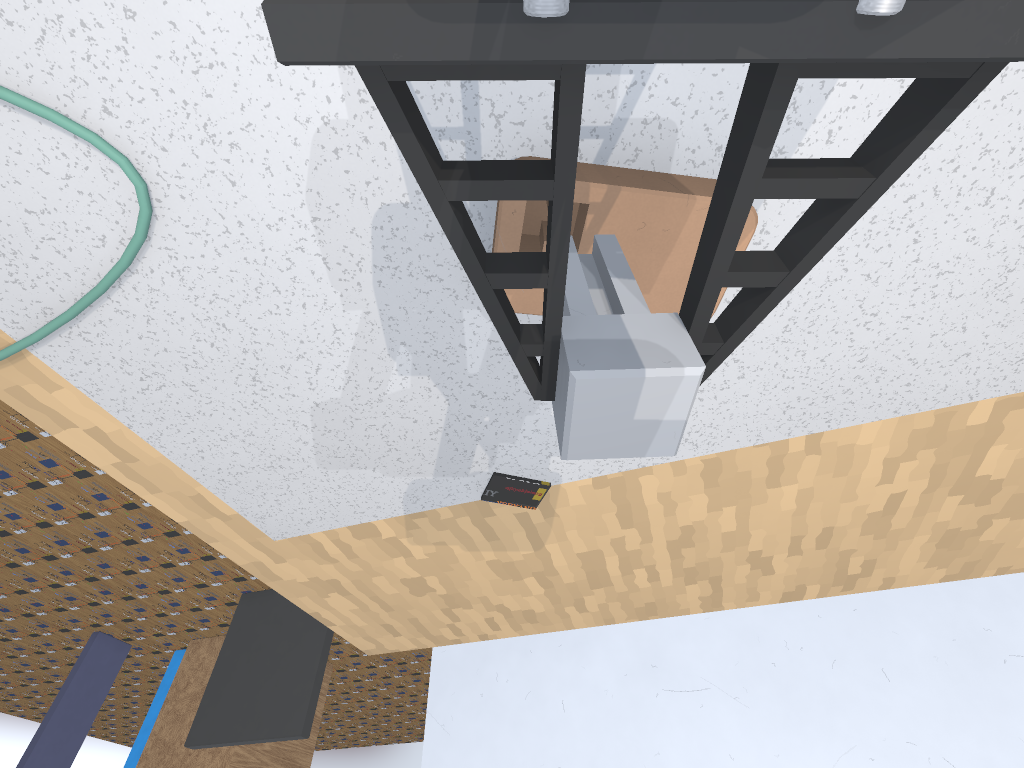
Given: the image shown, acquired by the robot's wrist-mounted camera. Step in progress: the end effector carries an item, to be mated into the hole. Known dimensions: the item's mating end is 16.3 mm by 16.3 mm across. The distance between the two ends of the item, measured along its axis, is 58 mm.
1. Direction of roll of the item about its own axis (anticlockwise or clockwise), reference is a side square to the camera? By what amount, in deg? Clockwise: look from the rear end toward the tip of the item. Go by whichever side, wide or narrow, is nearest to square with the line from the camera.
20° clockwise
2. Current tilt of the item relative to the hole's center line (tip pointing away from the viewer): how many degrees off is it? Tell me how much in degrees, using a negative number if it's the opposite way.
1
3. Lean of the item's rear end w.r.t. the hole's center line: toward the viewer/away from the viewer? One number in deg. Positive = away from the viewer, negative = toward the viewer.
-1
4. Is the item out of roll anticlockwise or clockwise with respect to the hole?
anticlockwise
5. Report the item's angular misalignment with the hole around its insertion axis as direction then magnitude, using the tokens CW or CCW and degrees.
CCW 7
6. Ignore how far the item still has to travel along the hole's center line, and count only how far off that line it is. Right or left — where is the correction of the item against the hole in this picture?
Left
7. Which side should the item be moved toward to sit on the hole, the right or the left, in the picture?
left
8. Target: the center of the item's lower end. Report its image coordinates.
(580, 263)
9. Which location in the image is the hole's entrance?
(552, 229)
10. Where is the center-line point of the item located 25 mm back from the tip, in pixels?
(596, 317)
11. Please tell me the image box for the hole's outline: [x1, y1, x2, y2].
[518, 197, 588, 259]
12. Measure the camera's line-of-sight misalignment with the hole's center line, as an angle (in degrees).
27
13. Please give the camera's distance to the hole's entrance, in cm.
15.7 cm
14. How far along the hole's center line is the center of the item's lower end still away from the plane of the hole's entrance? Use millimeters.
22.0 mm
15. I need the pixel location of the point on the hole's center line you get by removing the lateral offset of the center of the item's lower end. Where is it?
(558, 268)
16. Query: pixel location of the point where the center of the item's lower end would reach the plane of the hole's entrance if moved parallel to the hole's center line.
(571, 226)
